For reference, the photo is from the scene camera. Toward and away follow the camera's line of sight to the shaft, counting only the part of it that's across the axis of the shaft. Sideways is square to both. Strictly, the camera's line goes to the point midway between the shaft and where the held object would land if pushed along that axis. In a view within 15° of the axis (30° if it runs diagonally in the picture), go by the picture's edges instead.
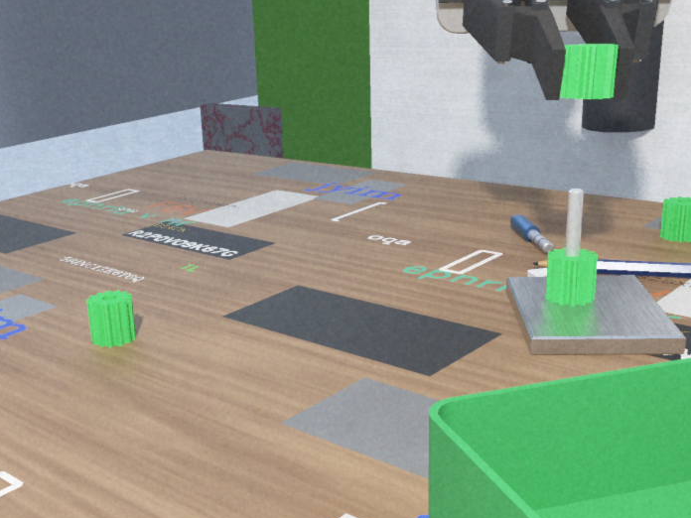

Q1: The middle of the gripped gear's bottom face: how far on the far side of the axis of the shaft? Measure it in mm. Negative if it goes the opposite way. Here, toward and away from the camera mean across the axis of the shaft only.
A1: -8.1
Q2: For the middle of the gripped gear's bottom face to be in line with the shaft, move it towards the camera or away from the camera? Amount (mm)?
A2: 8.1 mm away
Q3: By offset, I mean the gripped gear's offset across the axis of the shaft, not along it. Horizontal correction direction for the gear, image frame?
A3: left
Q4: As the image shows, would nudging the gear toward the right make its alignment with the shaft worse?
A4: Yes
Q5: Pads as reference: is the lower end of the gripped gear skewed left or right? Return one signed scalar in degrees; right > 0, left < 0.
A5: 0
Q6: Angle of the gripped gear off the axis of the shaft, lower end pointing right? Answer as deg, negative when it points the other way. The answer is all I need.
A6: -2
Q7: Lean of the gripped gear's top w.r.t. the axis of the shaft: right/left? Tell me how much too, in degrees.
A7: 2° right
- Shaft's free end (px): [576, 189]
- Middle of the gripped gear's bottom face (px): [585, 96]
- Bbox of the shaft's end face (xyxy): [570, 188, 581, 190]
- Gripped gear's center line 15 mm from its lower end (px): [588, 61]
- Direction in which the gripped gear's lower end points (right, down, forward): [0.02, 0.95, 0.30]
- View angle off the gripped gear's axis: 85°
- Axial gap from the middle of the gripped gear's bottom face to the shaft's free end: 43.0 mm
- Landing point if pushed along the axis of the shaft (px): [579, 193]
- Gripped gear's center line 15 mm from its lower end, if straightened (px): [587, 61]
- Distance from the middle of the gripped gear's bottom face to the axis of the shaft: 8.2 mm
